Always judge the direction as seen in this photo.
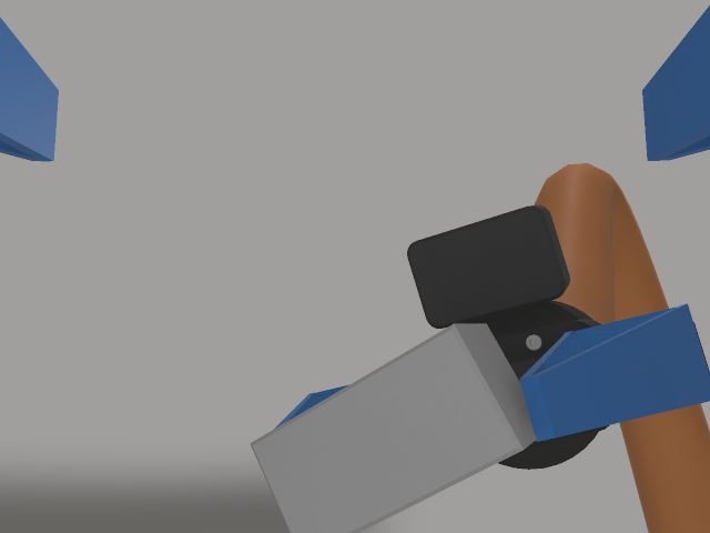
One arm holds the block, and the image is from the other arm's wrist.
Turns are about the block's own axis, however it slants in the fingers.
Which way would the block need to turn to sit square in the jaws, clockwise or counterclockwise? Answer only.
Clockwise
